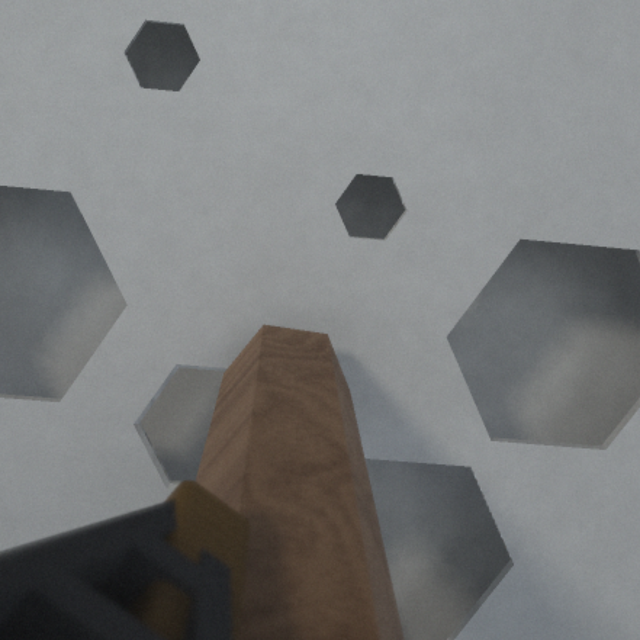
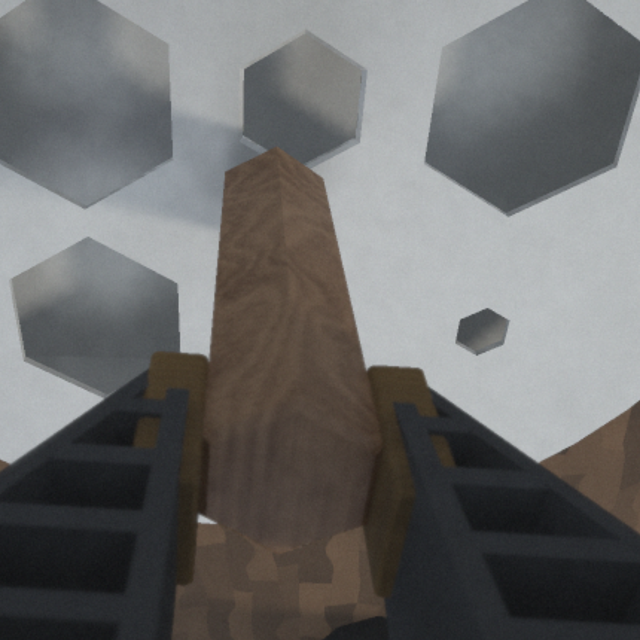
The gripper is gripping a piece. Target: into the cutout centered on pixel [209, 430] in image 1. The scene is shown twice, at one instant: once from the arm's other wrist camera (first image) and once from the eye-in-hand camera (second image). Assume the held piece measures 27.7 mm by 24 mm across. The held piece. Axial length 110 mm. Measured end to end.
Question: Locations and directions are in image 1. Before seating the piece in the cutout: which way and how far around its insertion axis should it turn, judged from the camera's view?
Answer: counterclockwise 3°
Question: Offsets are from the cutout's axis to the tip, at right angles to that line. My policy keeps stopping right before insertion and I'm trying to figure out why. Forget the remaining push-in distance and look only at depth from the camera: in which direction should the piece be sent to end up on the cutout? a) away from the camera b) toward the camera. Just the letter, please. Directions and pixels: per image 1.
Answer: a
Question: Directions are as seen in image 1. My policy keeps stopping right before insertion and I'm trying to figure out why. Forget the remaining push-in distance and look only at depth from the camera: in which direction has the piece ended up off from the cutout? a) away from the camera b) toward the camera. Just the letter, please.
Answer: b
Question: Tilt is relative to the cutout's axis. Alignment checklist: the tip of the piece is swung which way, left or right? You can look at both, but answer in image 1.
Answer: right
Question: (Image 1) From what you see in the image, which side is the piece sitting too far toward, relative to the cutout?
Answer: The right
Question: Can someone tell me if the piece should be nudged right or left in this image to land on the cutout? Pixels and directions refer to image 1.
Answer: It should be nudged left.
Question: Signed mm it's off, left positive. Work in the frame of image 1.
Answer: -16.8 mm
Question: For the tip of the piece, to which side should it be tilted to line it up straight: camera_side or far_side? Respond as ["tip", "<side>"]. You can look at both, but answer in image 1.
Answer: ["tip", "far_side"]
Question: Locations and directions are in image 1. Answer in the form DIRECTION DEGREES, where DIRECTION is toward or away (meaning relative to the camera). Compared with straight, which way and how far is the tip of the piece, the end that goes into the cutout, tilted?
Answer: toward 2
